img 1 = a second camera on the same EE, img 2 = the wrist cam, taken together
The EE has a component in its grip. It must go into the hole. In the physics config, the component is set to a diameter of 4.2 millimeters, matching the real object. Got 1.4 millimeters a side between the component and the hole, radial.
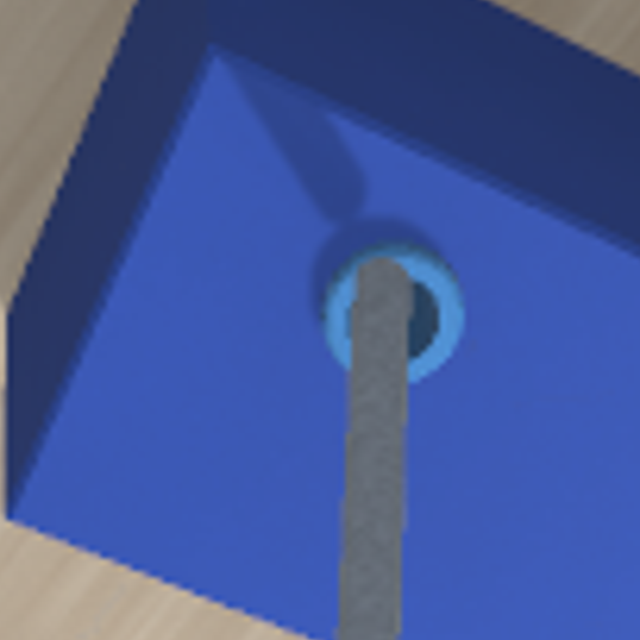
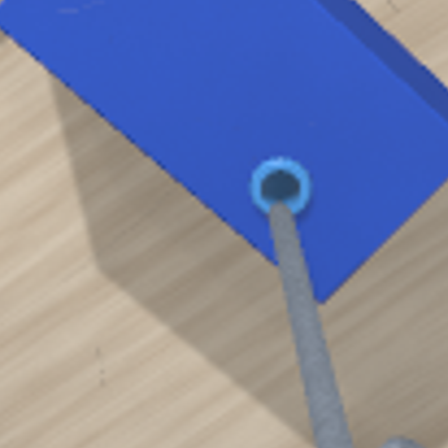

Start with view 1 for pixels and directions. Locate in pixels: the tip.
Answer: [382, 283]
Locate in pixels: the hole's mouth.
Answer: [393, 320]
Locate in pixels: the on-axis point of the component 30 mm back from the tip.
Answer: [372, 539]
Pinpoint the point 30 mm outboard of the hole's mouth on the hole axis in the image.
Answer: [424, 546]
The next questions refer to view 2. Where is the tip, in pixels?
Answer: [280, 214]
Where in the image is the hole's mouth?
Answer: [280, 189]
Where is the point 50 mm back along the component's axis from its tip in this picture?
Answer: [304, 316]
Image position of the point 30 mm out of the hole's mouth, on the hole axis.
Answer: [273, 251]
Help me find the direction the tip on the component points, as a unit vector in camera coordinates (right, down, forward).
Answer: [-0.16, -0.29, 0.94]
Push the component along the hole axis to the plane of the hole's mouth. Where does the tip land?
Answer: [280, 211]
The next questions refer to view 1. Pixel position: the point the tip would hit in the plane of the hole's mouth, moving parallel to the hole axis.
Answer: [380, 271]
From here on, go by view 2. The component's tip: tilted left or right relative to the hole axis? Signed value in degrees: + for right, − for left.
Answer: -6
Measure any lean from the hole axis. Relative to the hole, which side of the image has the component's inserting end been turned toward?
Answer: Left
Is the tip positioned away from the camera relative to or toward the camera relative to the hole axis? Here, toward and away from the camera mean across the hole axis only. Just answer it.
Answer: Away
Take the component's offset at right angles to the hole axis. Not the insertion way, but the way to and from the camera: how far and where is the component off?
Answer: 3.9 mm too far from the camera
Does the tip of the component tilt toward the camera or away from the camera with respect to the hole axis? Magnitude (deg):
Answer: Away, 3°
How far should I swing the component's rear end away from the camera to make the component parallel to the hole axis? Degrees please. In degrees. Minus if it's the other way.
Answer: 3
